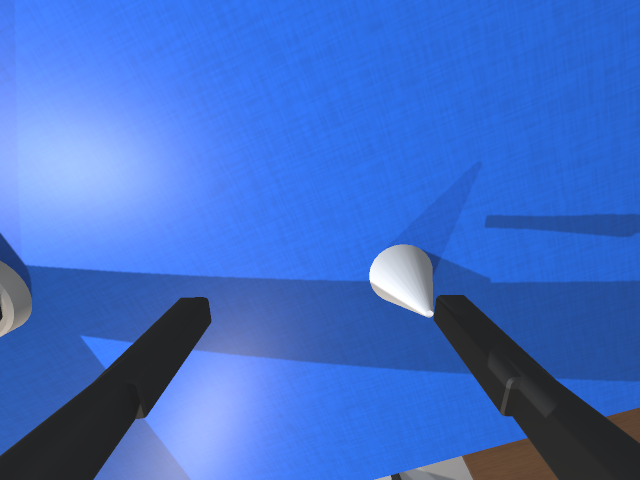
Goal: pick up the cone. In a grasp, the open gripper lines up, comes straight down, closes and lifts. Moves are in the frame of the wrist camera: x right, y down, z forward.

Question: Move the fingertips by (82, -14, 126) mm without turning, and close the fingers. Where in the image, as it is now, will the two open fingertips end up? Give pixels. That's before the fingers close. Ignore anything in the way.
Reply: (374, 251) and (466, 250)

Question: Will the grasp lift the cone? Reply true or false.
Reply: false

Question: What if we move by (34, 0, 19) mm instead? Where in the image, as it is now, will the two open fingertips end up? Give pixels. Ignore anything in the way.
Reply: (312, 298) and (496, 296)

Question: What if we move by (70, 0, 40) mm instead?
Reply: (387, 288) and (540, 286)

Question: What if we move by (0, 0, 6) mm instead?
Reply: (218, 305) and (426, 303)

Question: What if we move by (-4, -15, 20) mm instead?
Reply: (221, 261) and (403, 259)

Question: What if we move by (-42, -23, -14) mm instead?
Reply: (40, 240) and (304, 238)

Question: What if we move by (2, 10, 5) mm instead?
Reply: (222, 333) and (434, 331)

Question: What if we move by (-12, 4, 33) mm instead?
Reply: (213, 300) and (376, 298)
